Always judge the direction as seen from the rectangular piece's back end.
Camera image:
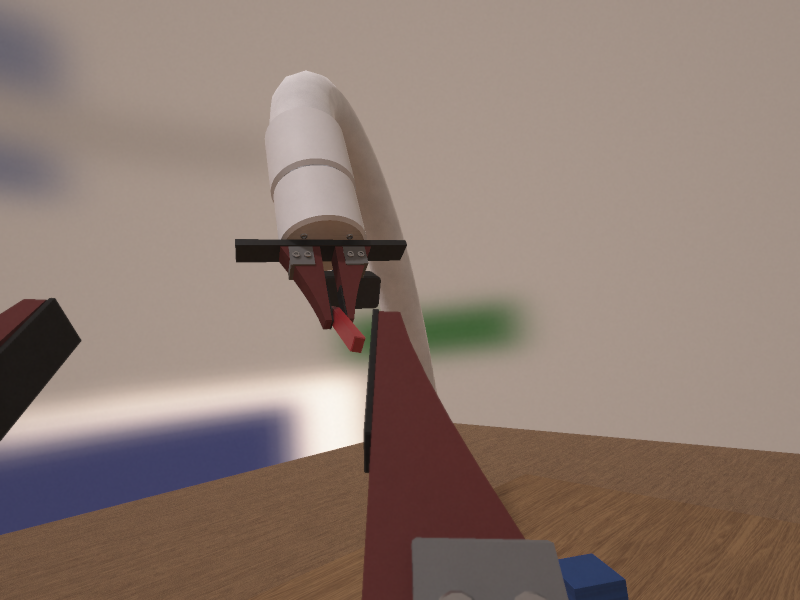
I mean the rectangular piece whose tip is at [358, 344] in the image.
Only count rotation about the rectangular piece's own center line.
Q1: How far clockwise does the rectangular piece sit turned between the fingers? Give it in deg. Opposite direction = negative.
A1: -15
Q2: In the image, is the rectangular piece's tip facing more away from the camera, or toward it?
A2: Toward
